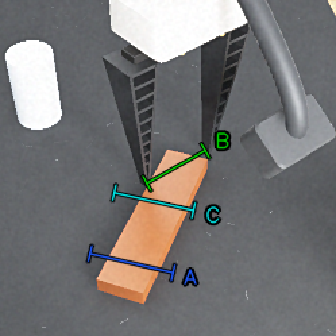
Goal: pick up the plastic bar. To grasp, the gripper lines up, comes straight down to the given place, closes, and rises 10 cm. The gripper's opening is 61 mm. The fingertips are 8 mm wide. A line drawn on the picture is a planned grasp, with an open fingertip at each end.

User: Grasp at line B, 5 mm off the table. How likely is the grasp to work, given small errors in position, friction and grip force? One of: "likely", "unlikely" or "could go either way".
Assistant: unlikely
